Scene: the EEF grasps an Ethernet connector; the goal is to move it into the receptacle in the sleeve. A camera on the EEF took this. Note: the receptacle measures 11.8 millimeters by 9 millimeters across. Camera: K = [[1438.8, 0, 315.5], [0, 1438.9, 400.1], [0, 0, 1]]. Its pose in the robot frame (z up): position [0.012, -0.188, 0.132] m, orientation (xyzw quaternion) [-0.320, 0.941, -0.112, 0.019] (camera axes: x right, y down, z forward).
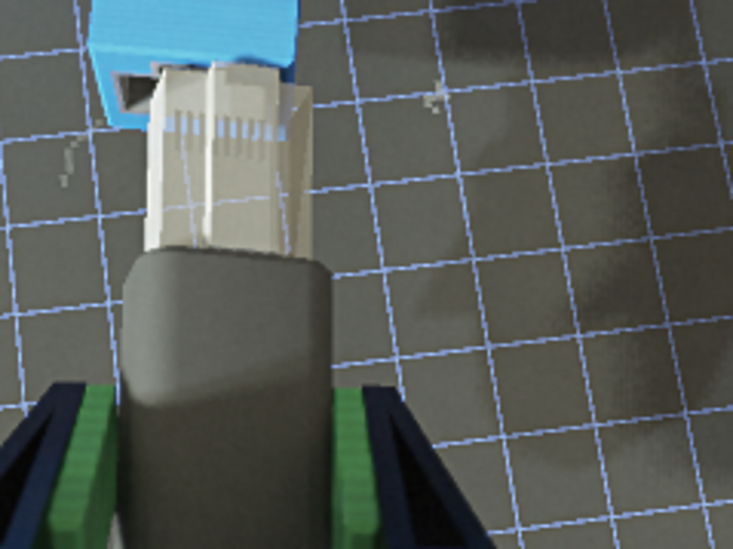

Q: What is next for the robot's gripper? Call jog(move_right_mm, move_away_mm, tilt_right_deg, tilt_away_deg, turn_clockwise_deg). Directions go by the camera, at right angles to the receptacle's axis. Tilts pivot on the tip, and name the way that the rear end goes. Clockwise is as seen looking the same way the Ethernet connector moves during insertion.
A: jog(-2.8, 3.2, -4, 0, -14)

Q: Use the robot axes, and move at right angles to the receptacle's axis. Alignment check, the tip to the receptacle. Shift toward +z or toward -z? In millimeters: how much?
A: 3.0 mm -z

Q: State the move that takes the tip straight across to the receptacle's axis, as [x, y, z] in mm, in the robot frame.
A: [2.5, 1.6, -3.0]

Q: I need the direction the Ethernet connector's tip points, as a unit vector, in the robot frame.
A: [0.60, -0.80, 0.00]

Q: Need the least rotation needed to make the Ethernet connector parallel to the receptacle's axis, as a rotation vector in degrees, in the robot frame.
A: [0, 0, -4]

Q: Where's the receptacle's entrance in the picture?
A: (194, 98)

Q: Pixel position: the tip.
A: (230, 92)

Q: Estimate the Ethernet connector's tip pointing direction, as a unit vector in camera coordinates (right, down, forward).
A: [0.00, -0.97, 0.23]

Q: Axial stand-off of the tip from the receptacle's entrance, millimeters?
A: 0.6 mm

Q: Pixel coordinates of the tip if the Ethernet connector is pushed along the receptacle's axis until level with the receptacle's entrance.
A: (230, 85)
